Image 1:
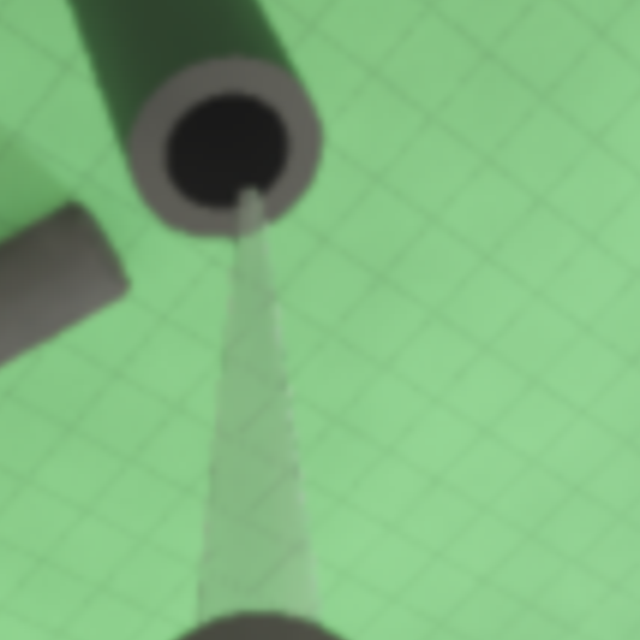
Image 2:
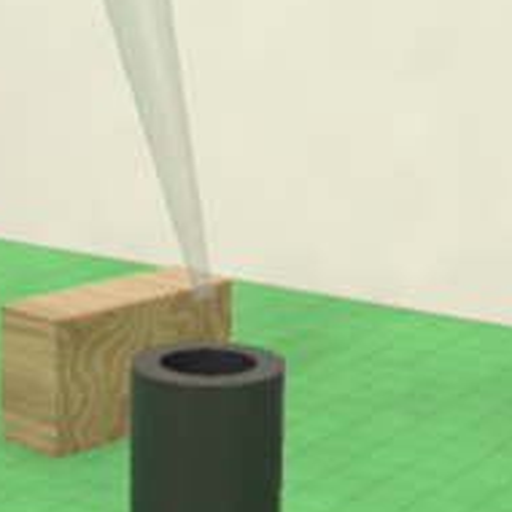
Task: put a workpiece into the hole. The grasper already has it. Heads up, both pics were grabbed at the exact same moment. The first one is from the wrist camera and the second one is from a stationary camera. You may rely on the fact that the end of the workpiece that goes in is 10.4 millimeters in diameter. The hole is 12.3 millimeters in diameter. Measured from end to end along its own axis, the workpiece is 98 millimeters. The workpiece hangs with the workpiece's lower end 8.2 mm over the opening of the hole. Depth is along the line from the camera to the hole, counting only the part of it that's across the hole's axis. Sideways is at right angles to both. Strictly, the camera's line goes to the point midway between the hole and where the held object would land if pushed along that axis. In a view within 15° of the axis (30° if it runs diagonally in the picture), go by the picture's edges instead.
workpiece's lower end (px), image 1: (250, 199)
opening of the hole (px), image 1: (227, 152)
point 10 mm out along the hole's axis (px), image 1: (250, 203)
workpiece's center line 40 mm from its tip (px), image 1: (256, 537)
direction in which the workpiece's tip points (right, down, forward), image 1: [-0.03, -0.81, 0.58]
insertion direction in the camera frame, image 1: [-0.24, -0.66, 0.71]
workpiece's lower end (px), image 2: (205, 298)
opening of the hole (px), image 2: (208, 362)
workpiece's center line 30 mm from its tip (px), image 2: (150, 53)
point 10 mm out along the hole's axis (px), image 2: (209, 282)
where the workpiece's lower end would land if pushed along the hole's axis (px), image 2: (203, 363)
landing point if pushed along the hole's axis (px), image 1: (231, 157)

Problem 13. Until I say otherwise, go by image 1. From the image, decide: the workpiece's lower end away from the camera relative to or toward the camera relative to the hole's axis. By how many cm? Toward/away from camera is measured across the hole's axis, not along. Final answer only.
away, 0.07 cm

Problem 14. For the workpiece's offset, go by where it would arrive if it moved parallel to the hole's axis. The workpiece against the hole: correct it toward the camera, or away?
toward the camera

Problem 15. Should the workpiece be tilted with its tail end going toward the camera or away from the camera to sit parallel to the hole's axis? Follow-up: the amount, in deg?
toward, 7°

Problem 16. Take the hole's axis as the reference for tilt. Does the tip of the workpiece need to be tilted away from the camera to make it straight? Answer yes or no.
yes

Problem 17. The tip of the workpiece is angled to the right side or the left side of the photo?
It is angled to the right side.

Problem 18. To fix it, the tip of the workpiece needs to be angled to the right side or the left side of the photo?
It needs to be angled to the left side.
